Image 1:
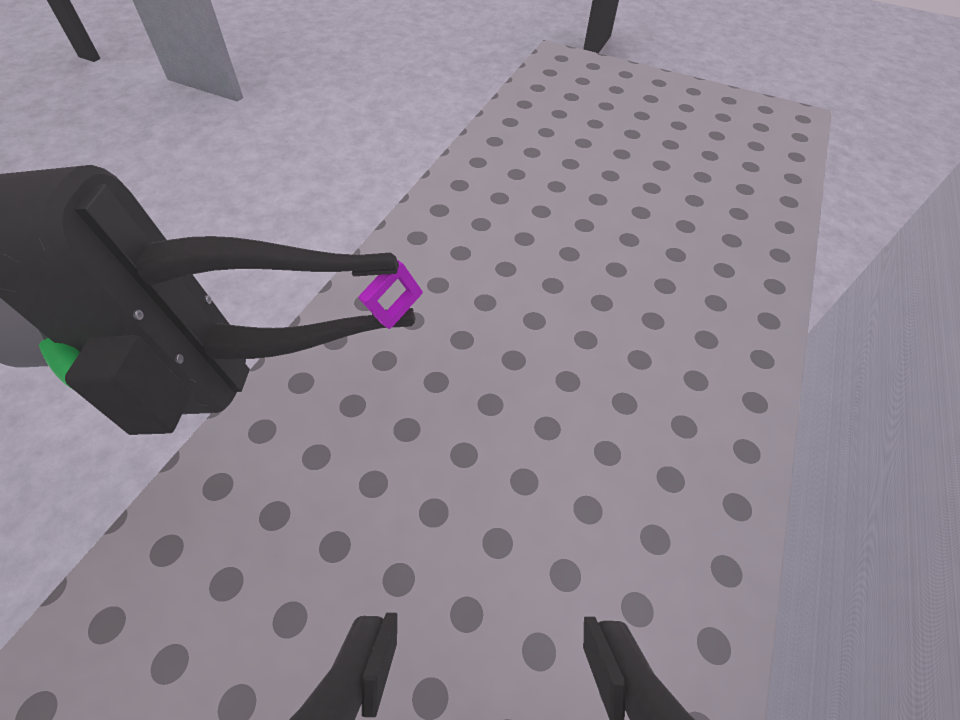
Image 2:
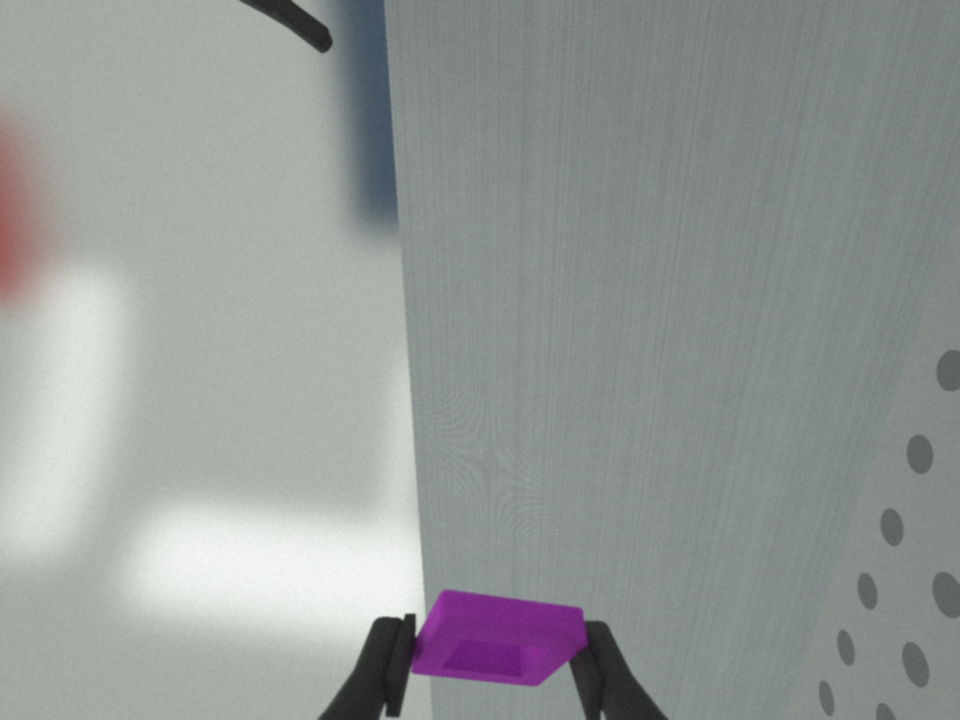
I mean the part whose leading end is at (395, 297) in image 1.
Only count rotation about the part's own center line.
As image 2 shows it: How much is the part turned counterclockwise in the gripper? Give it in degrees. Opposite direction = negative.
-15
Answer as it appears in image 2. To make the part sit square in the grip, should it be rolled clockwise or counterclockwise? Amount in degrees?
counterclockwise, 15°
